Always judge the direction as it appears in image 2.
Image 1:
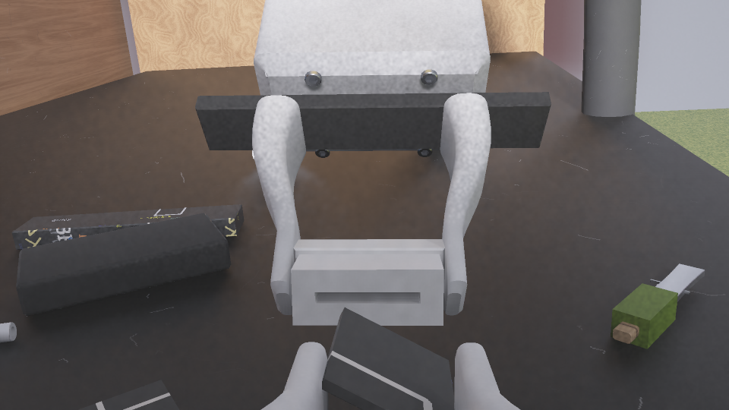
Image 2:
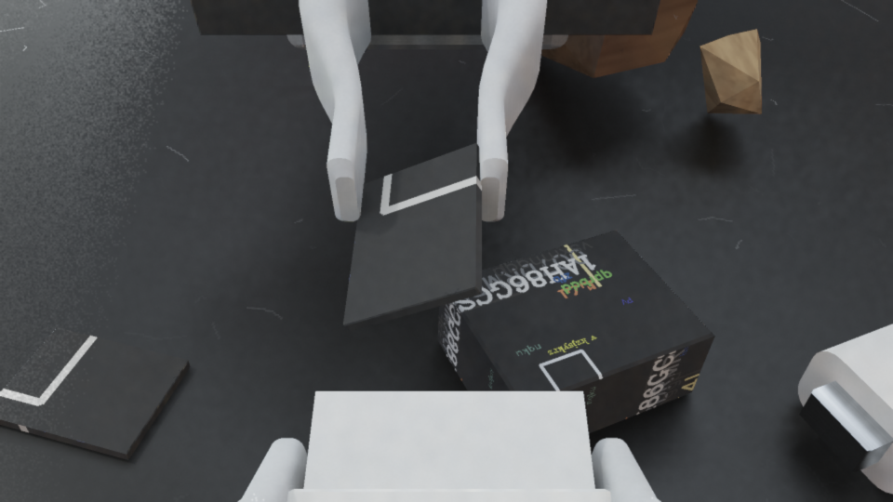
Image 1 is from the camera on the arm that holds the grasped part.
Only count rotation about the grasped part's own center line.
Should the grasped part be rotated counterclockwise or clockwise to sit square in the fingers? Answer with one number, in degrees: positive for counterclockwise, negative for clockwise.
-27.8

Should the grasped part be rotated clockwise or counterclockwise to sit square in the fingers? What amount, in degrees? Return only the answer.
clockwise, 27.8 degrees
